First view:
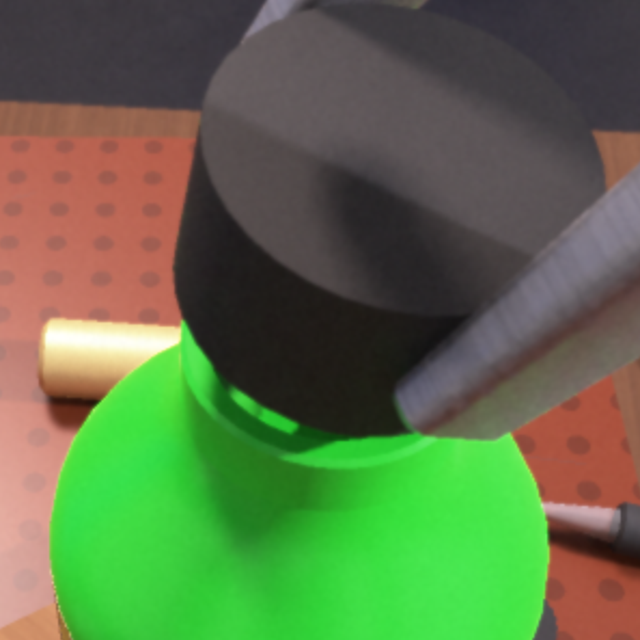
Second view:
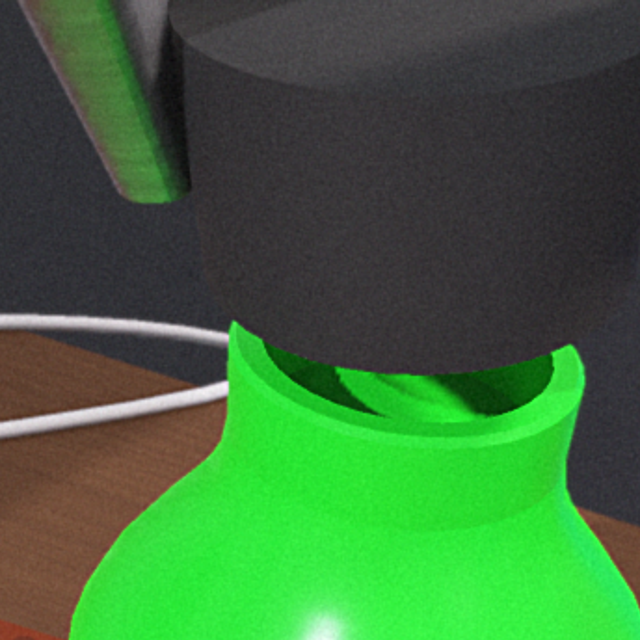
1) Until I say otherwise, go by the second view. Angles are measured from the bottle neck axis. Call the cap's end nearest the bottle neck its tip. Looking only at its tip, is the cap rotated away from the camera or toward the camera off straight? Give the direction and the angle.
Away from the camera, 5°

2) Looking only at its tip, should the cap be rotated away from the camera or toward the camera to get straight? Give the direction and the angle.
Toward the camera, 5°

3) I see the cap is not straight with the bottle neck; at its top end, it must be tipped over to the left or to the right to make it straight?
It must be tipped to the right.

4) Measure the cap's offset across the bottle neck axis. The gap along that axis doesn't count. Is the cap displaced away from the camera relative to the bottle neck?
No

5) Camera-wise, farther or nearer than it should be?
Nearer

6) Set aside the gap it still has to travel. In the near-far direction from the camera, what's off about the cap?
It's too near the camera.
